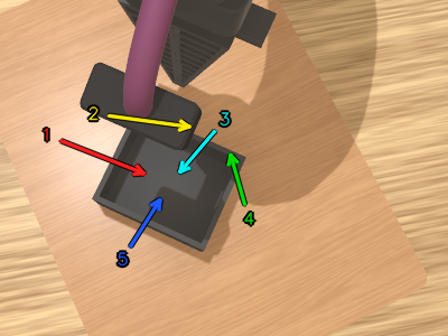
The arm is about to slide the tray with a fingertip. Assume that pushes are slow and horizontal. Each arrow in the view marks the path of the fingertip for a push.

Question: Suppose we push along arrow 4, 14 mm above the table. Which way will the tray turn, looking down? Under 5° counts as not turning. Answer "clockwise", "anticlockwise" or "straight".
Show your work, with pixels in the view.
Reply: The push goes from (244, 204) to (230, 154).
In the view, it goes mostly up.
The center of mass is at (169, 182).
The push's line passes right of the center of mass.
Pushing up, right of the center of mass, turns it counterclockwise.
Answer: anticlockwise
